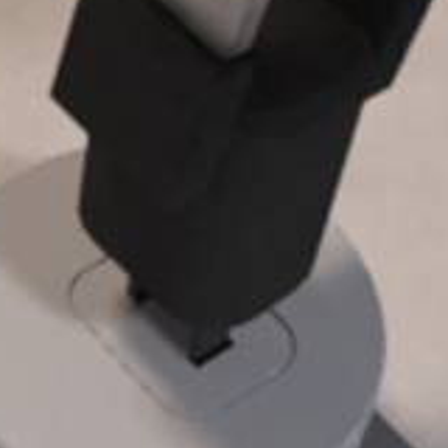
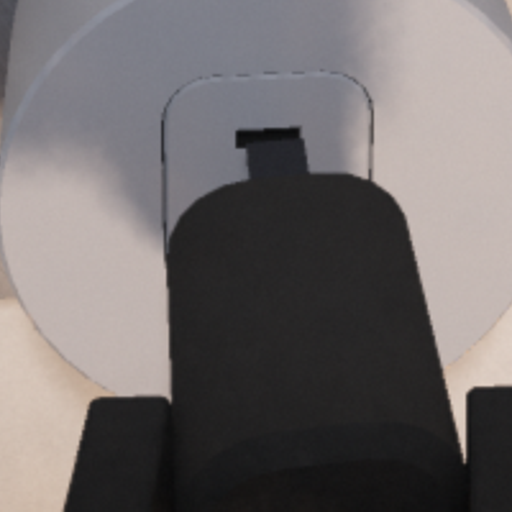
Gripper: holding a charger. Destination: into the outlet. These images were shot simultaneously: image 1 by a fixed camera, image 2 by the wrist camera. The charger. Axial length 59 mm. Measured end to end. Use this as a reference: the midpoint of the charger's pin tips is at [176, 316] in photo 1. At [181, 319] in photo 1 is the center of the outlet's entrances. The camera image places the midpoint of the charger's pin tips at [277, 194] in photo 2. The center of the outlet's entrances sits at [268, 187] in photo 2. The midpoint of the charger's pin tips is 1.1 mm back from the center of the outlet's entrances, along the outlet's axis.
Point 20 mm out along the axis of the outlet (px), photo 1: [201, 231]
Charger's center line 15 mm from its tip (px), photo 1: [191, 251]
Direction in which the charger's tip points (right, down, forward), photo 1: [-0.04, 0.60, 0.80]
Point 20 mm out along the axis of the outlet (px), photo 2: [282, 295]
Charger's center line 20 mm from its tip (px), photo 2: [291, 303]
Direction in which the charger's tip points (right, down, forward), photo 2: [-0.17, -0.37, 0.91]
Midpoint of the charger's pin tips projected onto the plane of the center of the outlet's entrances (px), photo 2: [276, 188]
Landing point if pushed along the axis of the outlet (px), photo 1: [175, 321]
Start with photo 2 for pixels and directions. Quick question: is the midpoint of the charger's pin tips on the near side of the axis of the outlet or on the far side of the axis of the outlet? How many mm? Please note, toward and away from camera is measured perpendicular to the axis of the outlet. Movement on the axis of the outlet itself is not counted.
0.3 mm to the far side
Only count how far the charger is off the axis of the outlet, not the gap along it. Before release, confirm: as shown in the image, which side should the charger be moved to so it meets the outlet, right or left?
Left
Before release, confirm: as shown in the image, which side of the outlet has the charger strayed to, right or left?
Right
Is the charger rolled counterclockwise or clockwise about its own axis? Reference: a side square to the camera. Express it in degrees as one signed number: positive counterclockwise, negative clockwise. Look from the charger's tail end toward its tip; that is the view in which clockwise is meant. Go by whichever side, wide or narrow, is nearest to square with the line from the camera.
-4
